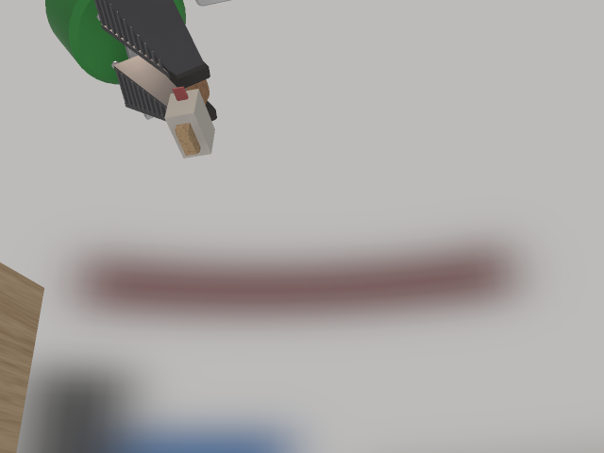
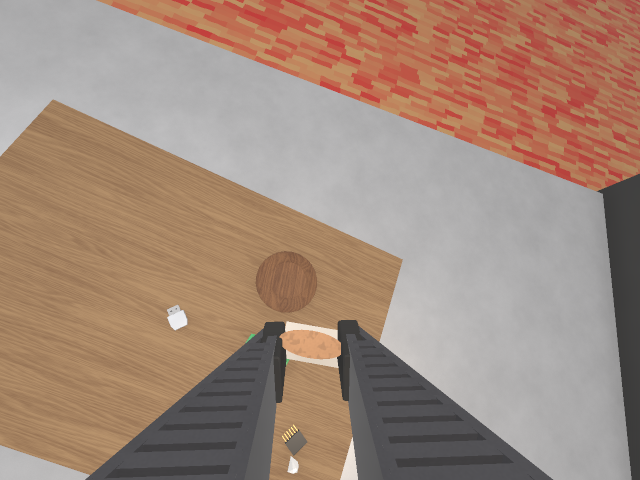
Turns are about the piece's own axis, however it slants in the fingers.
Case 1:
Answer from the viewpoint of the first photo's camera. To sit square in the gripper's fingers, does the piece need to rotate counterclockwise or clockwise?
clockwise
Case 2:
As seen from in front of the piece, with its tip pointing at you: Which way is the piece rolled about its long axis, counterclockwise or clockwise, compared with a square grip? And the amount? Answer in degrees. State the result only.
counterclockwise, 11°
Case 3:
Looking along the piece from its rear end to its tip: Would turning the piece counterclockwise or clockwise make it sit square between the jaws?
counterclockwise
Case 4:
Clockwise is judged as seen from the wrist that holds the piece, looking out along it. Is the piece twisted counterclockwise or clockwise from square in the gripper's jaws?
clockwise
